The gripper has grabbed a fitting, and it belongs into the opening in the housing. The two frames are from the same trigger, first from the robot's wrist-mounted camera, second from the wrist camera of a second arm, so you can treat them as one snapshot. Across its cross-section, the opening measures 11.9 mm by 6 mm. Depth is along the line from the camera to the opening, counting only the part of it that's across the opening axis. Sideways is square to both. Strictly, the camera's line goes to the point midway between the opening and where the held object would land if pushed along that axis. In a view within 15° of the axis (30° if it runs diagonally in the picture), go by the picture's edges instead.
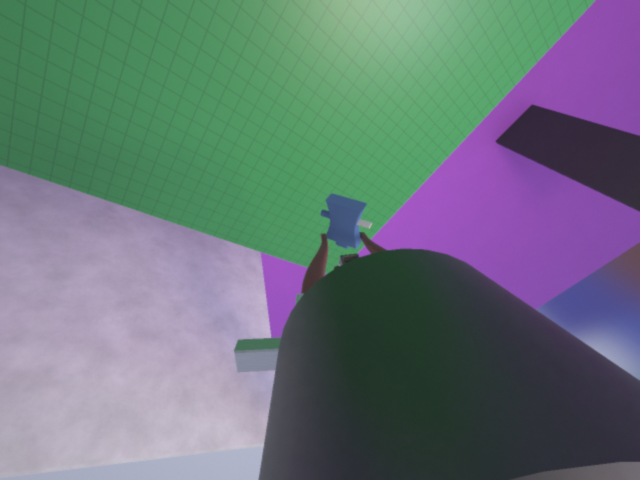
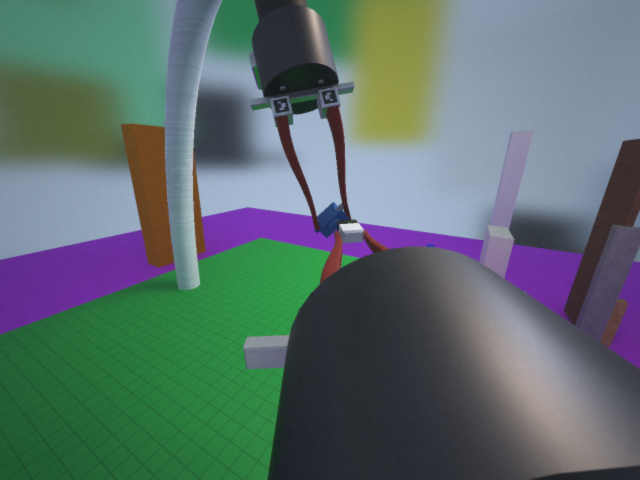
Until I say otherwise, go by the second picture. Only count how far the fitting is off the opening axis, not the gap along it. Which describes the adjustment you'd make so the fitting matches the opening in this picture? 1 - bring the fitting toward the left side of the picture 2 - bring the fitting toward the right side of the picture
2

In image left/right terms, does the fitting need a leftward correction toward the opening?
No

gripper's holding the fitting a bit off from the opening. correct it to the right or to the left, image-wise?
to the right

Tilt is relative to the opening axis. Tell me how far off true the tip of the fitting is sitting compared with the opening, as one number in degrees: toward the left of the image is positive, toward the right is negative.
-3.4°

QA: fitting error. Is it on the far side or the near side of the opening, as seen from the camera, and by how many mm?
Far side, 1.4 mm
